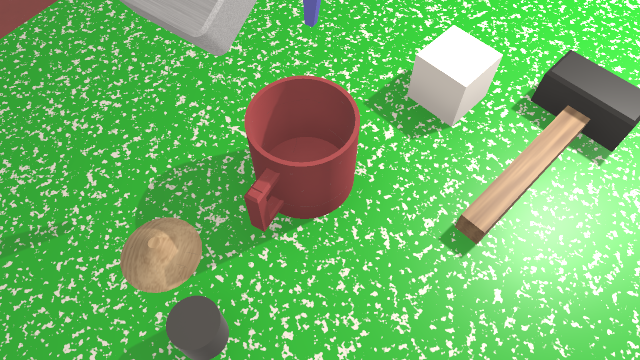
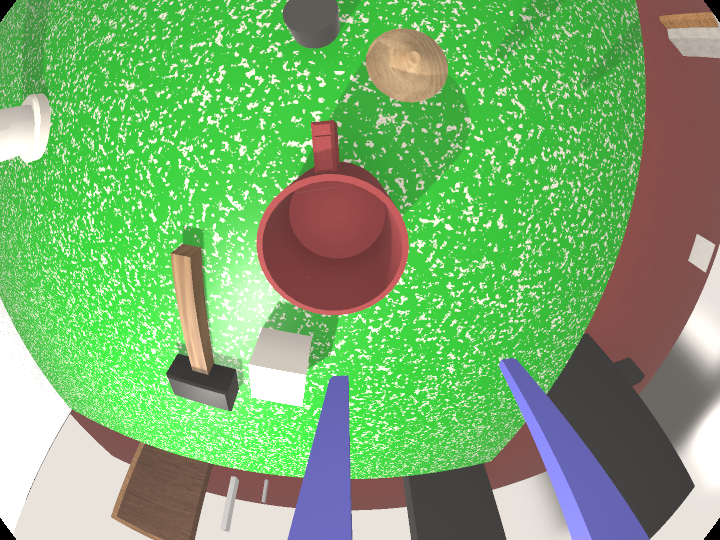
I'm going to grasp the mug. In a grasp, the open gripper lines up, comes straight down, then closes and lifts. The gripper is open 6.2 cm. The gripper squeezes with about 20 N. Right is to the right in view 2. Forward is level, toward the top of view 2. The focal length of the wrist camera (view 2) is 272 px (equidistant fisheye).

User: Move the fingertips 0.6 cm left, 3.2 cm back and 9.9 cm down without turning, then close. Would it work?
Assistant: No

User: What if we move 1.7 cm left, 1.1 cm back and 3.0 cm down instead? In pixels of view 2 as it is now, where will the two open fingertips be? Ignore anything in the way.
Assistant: [314, 345] and [439, 339]

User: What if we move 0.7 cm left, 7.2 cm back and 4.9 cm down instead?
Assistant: [340, 390] and [430, 384]

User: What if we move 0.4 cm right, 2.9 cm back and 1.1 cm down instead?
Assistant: [359, 399] and [481, 385]

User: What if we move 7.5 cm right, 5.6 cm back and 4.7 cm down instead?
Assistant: [462, 369] and [535, 356]

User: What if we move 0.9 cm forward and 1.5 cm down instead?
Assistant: [347, 334] and [491, 323]

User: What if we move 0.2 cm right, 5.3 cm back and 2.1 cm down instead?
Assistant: [354, 408] and [459, 398]

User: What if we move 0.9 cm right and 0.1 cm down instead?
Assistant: [371, 375] and [515, 358]

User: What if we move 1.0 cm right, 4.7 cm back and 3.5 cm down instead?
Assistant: [368, 382] and [468, 372]
